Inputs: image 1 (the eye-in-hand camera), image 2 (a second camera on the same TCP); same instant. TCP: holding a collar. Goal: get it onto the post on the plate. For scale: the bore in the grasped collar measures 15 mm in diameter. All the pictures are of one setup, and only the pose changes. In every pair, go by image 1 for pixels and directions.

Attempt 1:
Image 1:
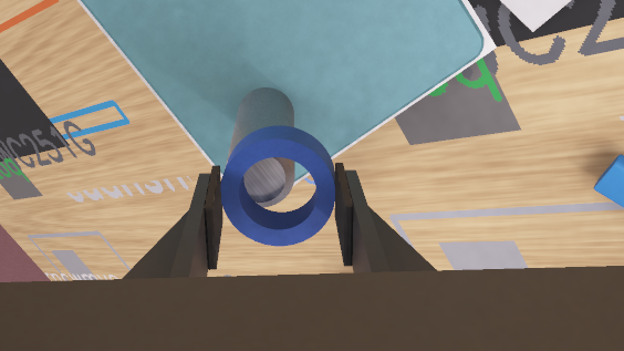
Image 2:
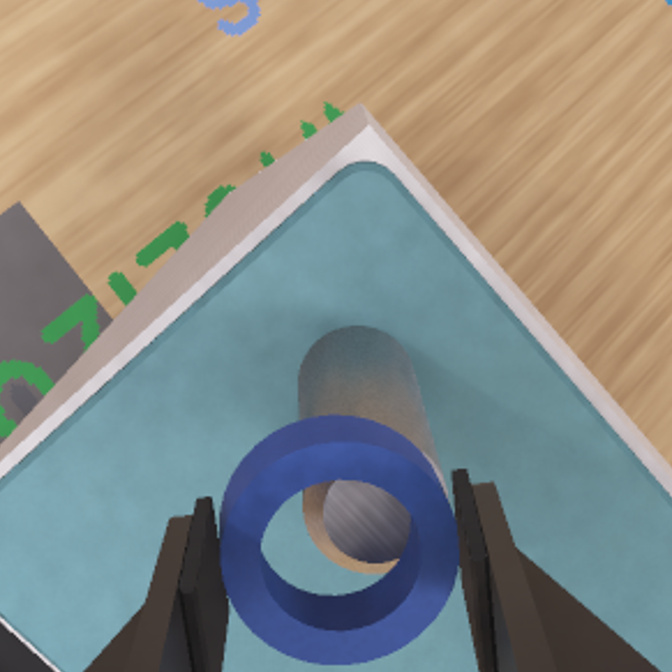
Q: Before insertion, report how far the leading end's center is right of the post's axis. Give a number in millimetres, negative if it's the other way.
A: 4

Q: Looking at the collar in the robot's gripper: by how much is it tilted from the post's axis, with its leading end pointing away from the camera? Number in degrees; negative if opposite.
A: 0

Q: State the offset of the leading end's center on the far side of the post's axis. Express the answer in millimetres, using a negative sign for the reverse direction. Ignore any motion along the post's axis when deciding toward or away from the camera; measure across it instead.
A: -1

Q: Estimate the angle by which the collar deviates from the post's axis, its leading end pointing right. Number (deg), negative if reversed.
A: 3
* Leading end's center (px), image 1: (280, 177)

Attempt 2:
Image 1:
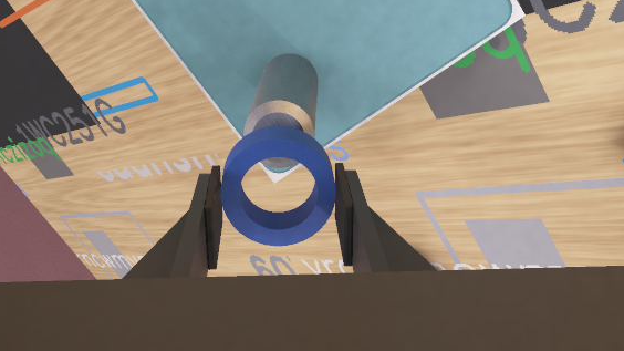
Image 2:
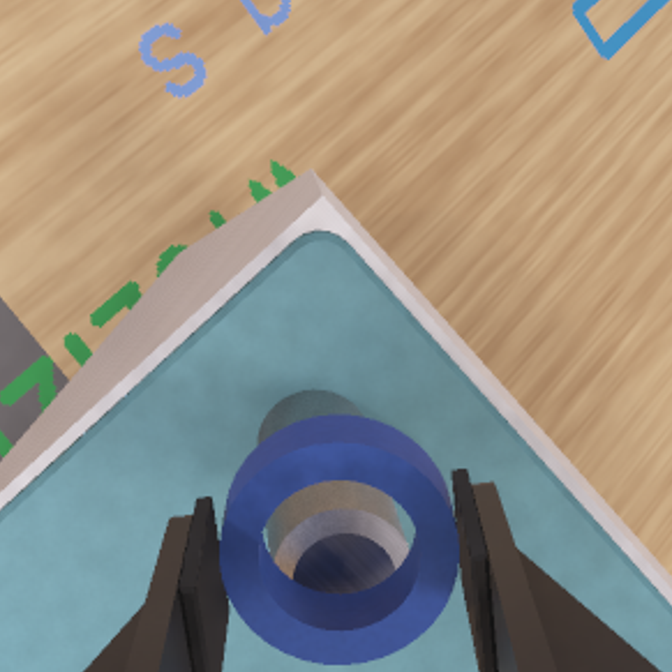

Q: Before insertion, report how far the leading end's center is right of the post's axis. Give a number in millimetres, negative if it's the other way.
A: 1

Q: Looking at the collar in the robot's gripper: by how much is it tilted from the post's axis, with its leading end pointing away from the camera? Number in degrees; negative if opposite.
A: 1

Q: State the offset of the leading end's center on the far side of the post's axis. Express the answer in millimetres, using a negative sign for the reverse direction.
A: 7

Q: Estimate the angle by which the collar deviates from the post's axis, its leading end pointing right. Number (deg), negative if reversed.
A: -4
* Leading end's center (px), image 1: (278, 178)

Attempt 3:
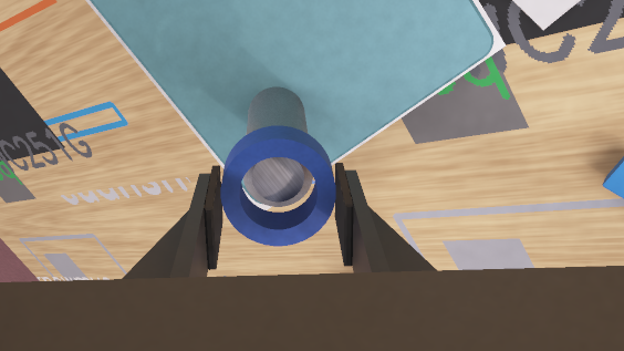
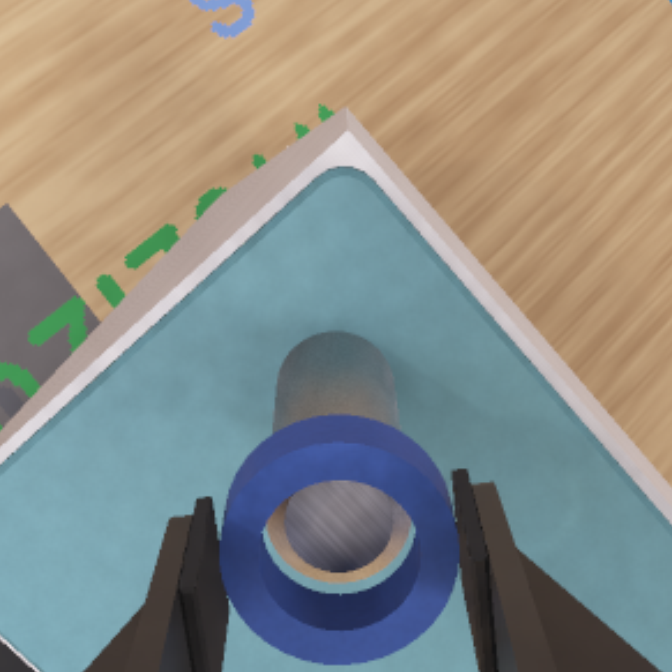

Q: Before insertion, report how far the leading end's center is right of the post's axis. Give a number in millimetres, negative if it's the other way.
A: 0

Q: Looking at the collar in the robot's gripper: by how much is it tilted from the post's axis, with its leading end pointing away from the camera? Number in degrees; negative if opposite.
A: 0

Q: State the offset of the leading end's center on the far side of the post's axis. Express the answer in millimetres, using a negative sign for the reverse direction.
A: 0

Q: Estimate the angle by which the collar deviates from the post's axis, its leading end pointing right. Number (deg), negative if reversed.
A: 0
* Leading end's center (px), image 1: (278, 178)
